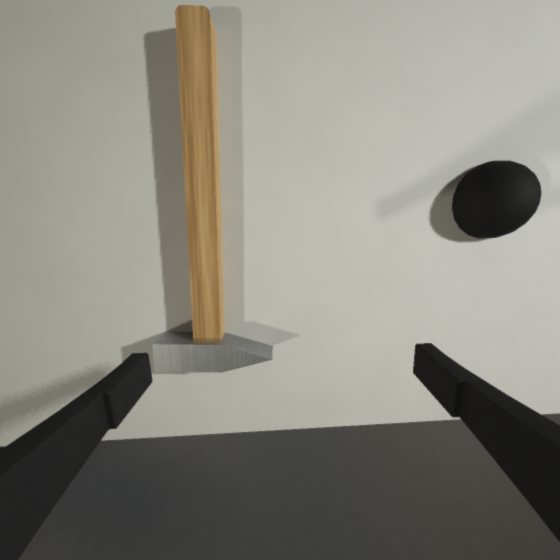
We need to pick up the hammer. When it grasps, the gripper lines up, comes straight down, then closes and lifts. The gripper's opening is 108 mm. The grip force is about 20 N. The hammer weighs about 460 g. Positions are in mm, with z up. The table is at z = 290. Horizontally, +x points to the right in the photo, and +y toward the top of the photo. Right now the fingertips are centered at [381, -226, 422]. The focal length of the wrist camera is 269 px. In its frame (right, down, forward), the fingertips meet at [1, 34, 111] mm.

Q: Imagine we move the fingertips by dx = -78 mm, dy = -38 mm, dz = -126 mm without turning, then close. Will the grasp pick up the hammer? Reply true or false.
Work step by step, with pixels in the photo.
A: Open fingertips: [132, 330] and [252, 326]
Their height above the table: 6 mm
Way in: clear.
The fingers overlap it by 19 mm from their tips.
Width at the pads: 55 mm
Once gripped, the pads press on it head-on.
Weight: about 460 g
Center of mass: [205, 332], 11 mm horizontally from the middle of where it's gripped
The pads can hold that.
Answer: true

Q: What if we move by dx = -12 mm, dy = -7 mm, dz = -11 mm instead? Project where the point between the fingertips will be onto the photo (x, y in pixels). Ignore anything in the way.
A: [255, 364]

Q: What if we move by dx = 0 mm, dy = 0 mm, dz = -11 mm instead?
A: [281, 350]

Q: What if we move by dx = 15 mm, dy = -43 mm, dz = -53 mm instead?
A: [303, 381]

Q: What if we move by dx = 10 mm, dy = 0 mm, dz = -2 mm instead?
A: [305, 360]
